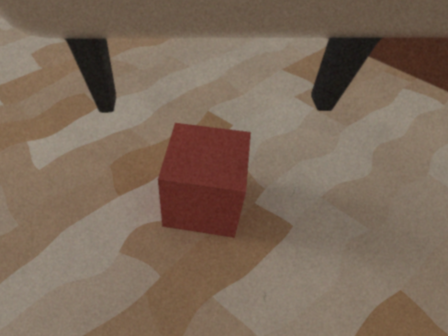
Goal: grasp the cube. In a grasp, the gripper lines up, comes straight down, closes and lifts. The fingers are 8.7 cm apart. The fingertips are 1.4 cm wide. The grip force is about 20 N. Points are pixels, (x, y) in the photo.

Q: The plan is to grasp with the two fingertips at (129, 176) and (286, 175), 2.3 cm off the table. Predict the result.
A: It's held firmly, and lifts cleanly.
